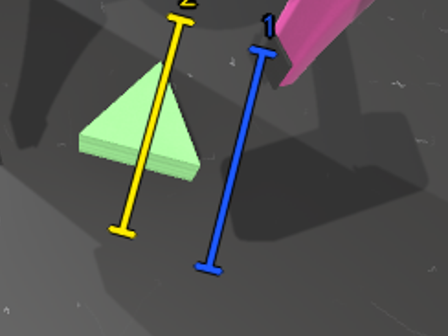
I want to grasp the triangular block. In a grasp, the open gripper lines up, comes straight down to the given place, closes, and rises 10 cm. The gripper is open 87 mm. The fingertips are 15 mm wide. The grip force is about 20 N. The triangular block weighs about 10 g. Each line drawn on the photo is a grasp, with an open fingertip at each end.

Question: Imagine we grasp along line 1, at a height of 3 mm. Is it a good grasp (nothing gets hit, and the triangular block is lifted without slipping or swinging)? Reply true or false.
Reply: false
